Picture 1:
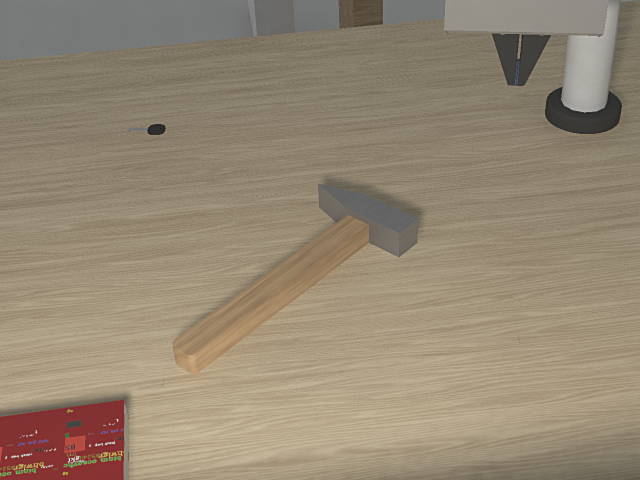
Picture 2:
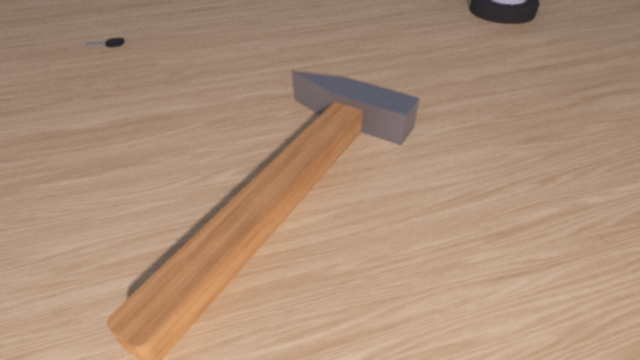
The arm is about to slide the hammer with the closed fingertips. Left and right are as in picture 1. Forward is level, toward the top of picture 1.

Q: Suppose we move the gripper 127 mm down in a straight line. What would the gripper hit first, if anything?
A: Nothing
